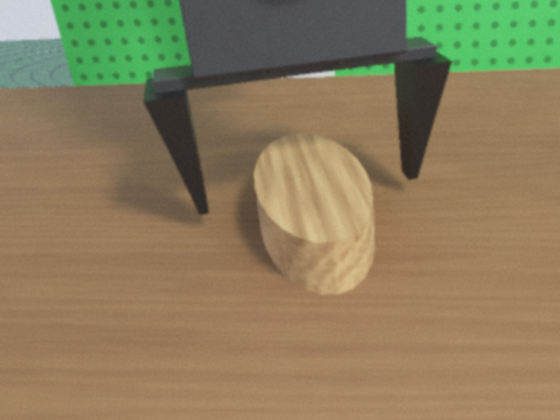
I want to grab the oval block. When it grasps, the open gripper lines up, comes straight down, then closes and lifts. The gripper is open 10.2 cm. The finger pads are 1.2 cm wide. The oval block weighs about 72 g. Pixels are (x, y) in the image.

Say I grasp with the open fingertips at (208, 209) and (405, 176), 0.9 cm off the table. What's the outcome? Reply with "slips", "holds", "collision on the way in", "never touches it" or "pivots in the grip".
holds
